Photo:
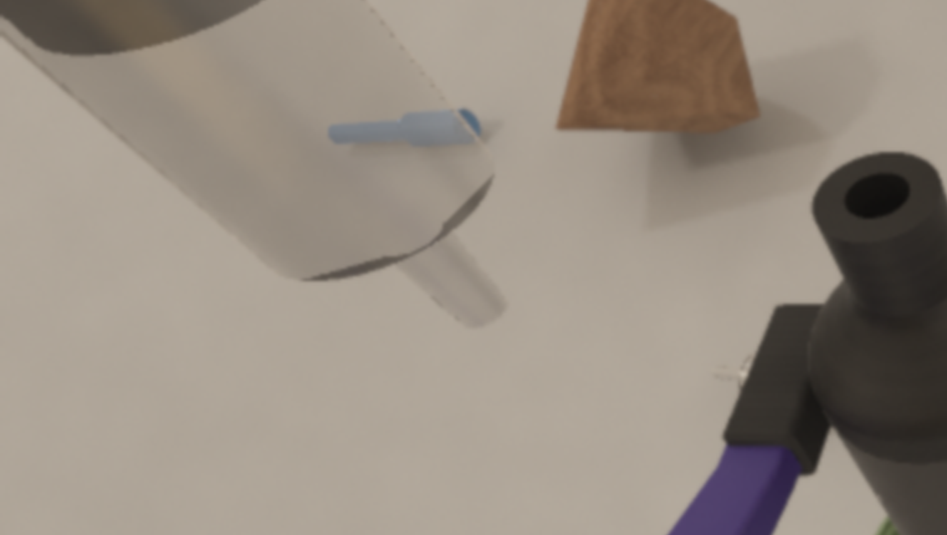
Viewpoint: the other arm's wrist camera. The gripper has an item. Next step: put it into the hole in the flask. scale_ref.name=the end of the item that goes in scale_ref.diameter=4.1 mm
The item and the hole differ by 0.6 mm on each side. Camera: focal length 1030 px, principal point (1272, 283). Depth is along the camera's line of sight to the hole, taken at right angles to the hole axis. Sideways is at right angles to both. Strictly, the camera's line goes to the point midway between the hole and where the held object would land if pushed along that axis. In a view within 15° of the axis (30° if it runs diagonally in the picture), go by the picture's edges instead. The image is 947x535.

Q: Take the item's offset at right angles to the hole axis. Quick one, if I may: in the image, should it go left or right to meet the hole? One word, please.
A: right
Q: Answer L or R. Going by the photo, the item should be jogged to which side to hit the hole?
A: R
